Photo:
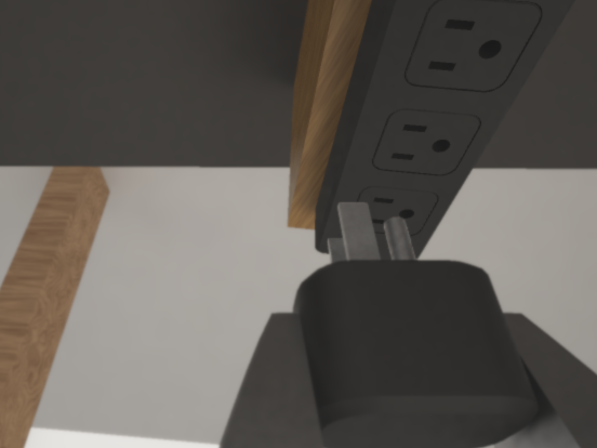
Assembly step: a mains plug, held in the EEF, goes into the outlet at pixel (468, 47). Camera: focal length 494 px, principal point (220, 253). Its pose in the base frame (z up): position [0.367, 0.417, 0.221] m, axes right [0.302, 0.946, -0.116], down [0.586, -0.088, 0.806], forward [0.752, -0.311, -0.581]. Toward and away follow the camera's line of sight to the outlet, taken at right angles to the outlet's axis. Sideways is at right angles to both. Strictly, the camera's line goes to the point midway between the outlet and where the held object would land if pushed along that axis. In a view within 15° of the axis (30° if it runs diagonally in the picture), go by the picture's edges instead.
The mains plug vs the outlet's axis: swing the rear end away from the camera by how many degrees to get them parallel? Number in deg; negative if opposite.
-3

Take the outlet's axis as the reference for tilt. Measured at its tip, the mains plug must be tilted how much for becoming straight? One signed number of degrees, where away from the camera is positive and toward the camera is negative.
+3°

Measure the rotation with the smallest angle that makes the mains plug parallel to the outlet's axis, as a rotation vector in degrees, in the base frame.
[6, -2, 0]

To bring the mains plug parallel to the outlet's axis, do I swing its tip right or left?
right

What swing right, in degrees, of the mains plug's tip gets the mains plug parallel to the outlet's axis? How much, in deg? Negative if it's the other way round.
6

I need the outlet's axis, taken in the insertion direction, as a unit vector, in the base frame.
[0.00, 0.00, -1.00]

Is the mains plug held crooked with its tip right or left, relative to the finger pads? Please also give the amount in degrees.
0°

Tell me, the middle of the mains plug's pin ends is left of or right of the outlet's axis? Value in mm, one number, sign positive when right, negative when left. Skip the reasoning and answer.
-30

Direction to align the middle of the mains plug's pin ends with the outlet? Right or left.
right

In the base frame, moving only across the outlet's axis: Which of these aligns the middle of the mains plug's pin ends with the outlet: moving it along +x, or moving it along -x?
+x

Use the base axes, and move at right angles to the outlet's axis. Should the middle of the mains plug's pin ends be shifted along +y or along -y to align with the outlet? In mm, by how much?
31 mm +y
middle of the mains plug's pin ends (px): (368, 222)
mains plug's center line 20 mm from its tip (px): (385, 297)
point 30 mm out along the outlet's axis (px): (490, 115)
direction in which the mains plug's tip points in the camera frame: [0.00, -0.81, 0.58]
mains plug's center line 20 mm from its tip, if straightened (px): (374, 296)
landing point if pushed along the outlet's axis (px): (356, 67)
